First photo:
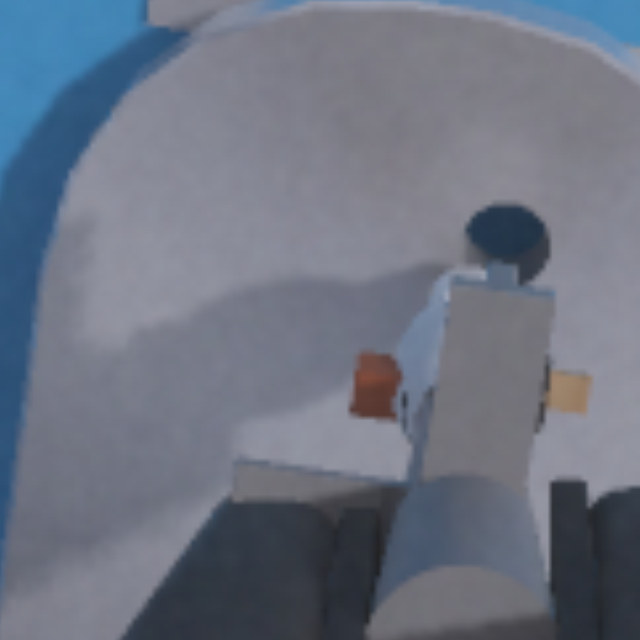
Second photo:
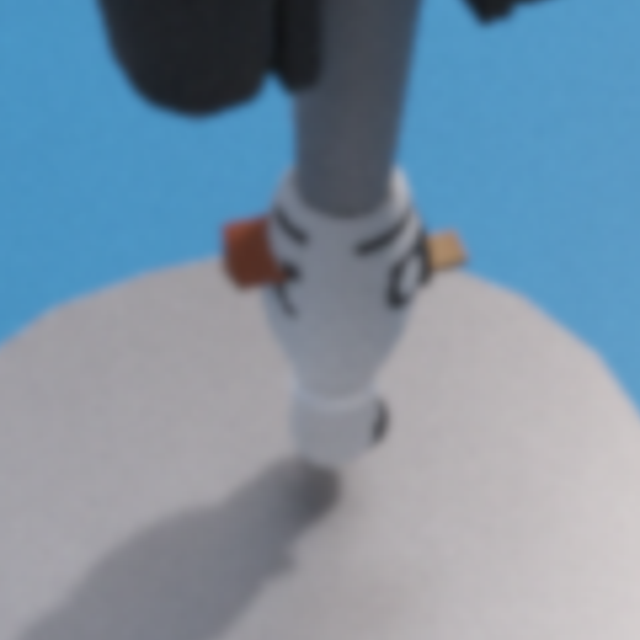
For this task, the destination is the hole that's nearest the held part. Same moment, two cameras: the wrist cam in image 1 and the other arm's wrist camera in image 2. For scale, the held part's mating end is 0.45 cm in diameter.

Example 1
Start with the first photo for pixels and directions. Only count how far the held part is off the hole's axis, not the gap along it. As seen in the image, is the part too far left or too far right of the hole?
Too far left
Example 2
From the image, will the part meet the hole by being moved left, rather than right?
No
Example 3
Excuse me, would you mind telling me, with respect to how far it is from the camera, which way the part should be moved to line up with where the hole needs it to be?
Nearer the camera
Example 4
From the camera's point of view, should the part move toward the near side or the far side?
Toward the near side.
